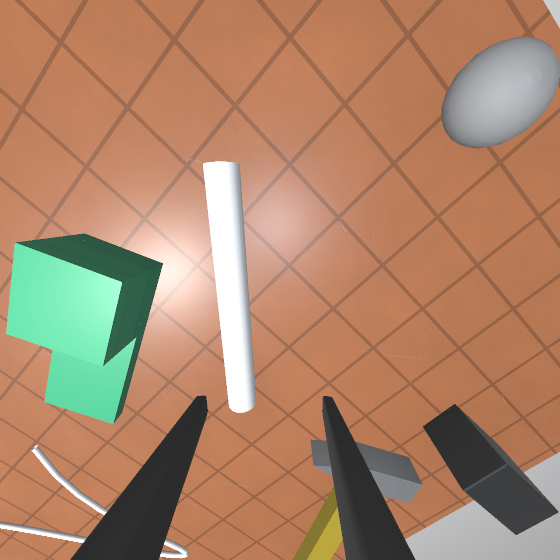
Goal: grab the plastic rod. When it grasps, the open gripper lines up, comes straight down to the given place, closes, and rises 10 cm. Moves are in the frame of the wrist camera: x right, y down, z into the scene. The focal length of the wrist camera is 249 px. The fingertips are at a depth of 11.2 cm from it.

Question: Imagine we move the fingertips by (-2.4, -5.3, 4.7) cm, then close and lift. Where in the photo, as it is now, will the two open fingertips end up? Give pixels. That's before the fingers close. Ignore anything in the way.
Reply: (190, 284) and (271, 284)

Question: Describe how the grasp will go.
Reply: The fingers miss it, and close on air.
